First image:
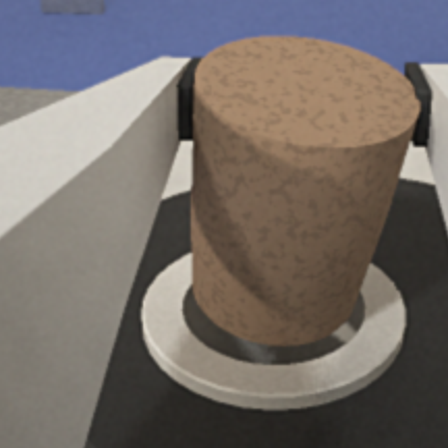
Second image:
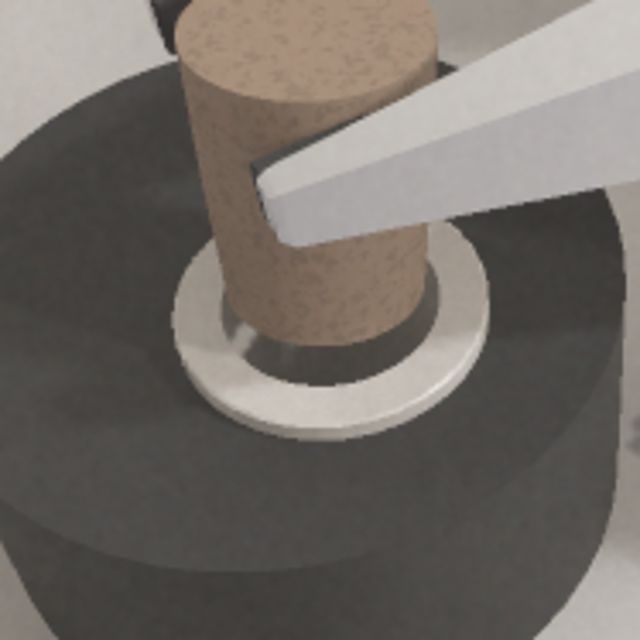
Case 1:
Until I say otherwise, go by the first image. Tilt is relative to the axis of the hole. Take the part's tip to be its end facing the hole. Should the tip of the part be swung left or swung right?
It should be swung right.

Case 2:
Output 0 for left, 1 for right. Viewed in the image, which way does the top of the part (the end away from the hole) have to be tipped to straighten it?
0

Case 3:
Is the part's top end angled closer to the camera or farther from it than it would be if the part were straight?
It's angled closer to the camera.
